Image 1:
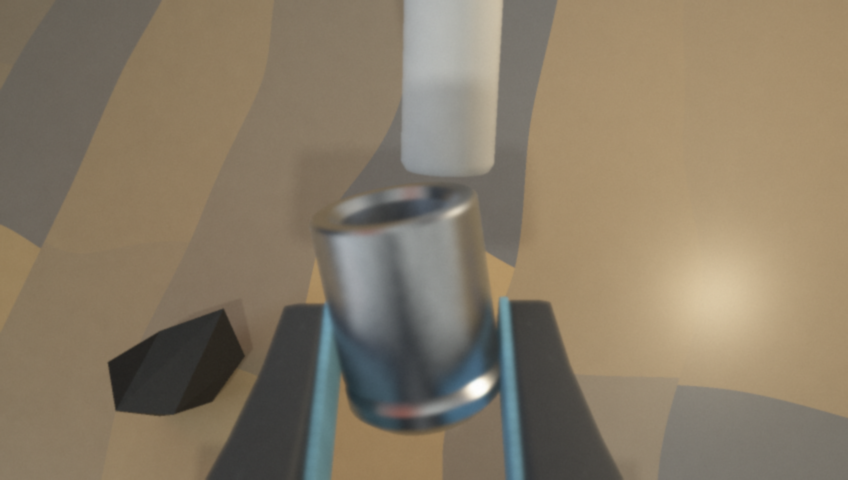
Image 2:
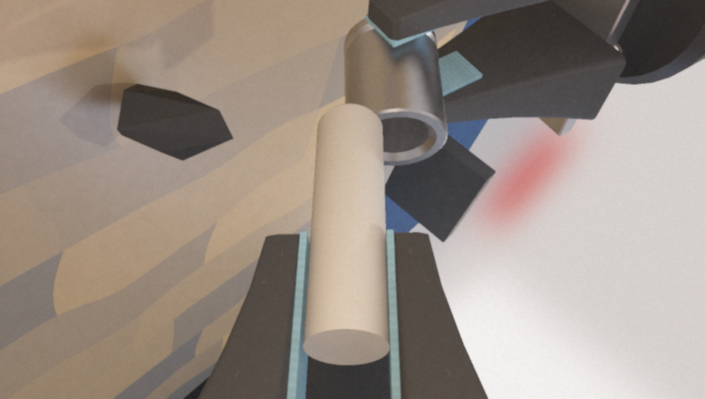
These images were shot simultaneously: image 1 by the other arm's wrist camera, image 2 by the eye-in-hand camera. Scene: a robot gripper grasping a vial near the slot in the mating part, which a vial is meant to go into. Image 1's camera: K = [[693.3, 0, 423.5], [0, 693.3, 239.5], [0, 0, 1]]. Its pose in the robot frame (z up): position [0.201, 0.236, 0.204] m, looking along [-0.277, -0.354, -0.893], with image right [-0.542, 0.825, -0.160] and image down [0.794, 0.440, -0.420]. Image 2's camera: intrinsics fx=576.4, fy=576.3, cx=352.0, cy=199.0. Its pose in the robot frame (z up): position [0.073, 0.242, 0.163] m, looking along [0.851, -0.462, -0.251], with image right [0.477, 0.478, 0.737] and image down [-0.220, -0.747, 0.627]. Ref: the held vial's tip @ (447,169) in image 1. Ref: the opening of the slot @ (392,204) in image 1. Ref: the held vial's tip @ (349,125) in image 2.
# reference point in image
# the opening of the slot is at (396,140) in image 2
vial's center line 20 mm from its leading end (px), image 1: (453,7)
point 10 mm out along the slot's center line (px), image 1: (377,120)
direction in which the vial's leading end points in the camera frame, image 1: [-0.03, 0.96, 0.27]
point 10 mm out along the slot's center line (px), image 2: (399,184)
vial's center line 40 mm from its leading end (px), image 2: (346,322)
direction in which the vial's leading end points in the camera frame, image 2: [0.01, -0.79, 0.62]
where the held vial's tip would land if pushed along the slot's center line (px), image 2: (349,120)
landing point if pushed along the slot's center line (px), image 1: (448,177)
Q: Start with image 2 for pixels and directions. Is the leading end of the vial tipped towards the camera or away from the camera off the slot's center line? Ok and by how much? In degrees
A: away, 11°
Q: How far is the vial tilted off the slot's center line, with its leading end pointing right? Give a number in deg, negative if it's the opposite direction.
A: 1
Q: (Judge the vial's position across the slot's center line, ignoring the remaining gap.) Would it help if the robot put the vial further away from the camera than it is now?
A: Yes
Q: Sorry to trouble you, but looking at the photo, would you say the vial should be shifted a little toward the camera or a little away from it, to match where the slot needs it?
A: away
